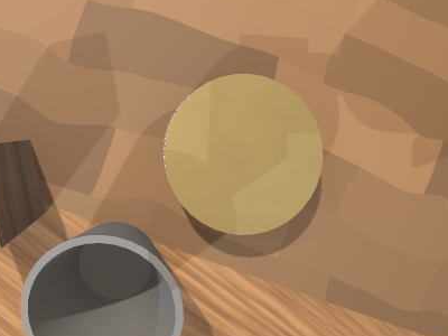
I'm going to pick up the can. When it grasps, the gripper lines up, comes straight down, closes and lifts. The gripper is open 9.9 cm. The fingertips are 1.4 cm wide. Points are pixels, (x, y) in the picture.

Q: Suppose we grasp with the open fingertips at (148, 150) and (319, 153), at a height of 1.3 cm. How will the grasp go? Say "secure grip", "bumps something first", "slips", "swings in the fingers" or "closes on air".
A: secure grip
